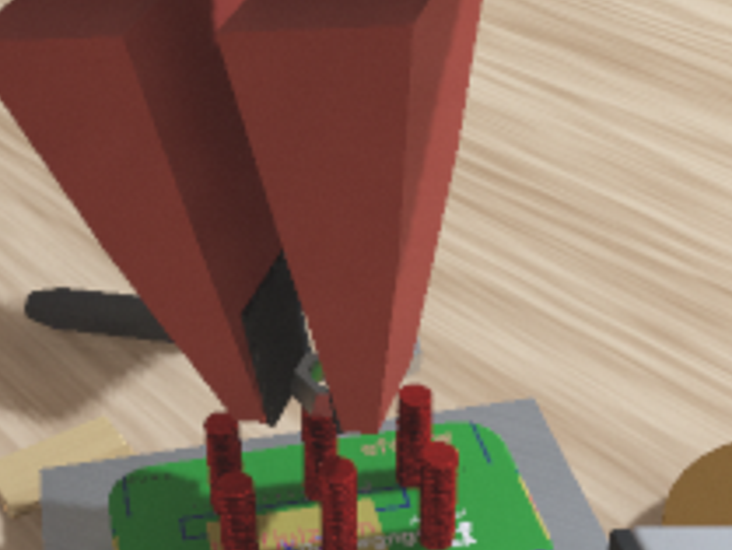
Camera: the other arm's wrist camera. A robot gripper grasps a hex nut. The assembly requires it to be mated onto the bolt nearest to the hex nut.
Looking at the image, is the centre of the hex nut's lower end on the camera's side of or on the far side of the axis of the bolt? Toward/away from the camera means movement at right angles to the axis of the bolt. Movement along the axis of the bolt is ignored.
Camera's side

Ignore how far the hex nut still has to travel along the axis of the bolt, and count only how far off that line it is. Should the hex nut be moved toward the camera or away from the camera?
away from the camera

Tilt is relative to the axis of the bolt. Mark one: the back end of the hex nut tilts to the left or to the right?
right

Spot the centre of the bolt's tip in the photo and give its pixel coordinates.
(318, 407)

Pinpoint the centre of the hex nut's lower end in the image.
(322, 396)

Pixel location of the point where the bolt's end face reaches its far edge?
(318, 396)

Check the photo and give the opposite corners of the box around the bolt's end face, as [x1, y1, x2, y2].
[301, 396, 336, 419]

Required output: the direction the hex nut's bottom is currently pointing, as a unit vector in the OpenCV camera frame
[-0.14, 0.76, 0.63]

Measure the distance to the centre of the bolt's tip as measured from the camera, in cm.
22.4 cm

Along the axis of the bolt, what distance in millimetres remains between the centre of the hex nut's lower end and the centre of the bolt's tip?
5.2 mm

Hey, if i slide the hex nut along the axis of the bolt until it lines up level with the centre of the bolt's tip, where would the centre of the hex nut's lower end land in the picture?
(323, 420)
